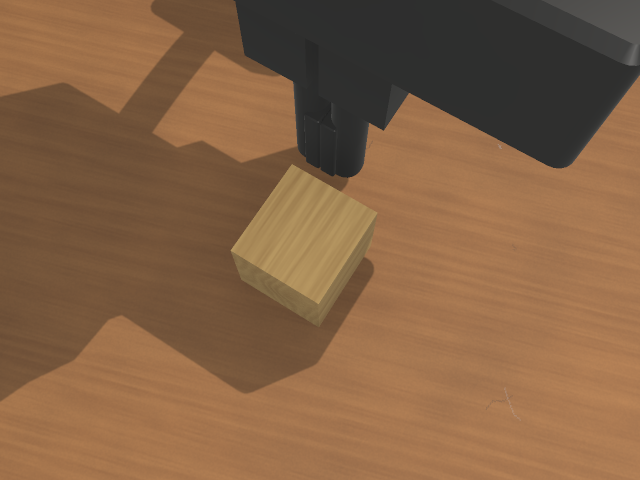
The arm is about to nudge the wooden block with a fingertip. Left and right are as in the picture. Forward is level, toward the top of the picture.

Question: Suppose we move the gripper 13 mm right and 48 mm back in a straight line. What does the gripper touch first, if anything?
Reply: The wooden block
